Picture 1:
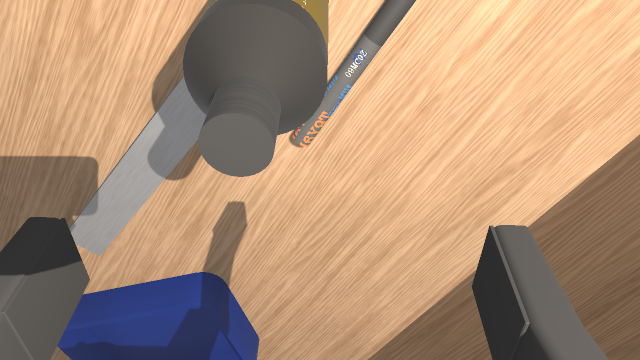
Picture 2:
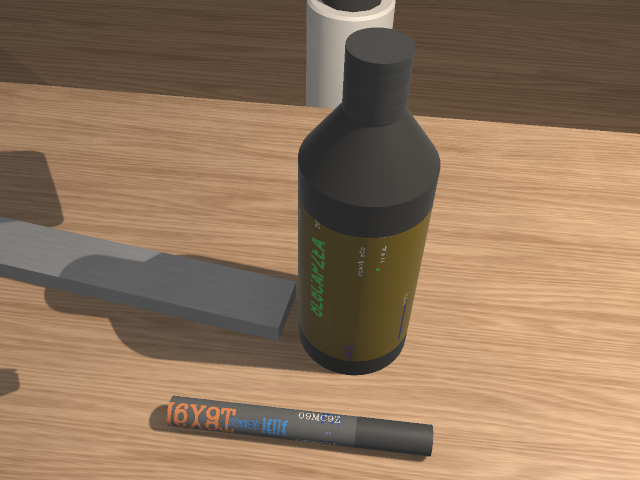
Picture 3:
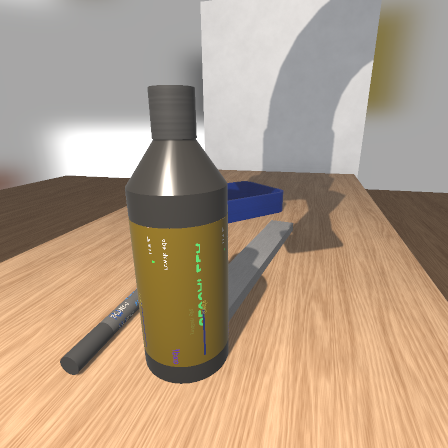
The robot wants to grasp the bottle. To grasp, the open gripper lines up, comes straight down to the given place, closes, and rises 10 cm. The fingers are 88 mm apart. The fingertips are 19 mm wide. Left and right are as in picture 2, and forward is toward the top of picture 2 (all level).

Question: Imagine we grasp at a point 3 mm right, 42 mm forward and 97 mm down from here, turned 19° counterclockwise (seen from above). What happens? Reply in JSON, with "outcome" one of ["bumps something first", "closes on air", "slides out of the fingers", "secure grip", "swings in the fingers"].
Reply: {"outcome": "closes on air"}
